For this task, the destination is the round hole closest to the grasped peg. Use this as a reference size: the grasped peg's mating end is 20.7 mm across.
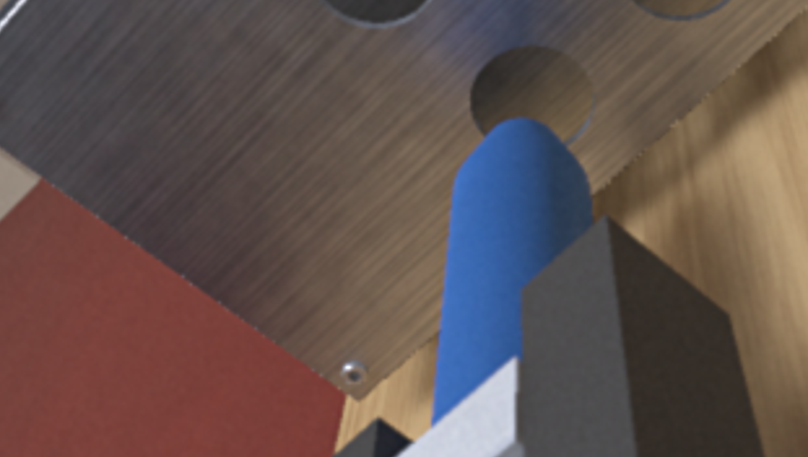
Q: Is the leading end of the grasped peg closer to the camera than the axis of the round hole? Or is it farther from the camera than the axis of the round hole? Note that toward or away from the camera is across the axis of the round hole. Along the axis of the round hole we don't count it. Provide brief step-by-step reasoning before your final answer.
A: Tip at [522, 152], round hole at [532, 101]
Gap along the axis ≈ 13.4 mm
Pushed straight in, it lands at [522, 111]
Its miss has a component of 9.8 px farther from the camera
Scale that way ≈ 5.25 px/mm
Offset = 9.8 / 5.25 = 1.9 mm
Final answer: Farther
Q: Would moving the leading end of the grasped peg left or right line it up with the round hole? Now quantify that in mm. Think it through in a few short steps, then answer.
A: Tip at [522, 152], round hole at [532, 101]
Gap along the axis ≈ 13.4 mm
Pushed straight in, it lands at [522, 111]
Its miss has a component of 9.8 px left
Scale that way ≈ 5.98 px/mm
Offset = 9.8 / 5.98 = 1.6 mm
Final answer: Right, 1.6 mm
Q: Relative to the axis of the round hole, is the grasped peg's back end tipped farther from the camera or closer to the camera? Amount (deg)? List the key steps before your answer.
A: If it were straight, the grasped peg would be seen about 31° from end-on
It's seen about 31° from end-on
Its back end leans 31 - 31 = 0°
Final answer: 0 deg
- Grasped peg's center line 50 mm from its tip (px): [521, 362]
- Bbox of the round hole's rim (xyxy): [469, 46, 594, 155]
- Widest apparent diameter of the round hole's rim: 125 px
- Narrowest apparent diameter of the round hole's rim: 109 px
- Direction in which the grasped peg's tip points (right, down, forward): [0.00, -0.40, 0.91]
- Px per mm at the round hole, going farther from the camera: 5.3
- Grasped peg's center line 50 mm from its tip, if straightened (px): [521, 362]
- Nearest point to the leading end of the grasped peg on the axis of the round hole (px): [532, 142]
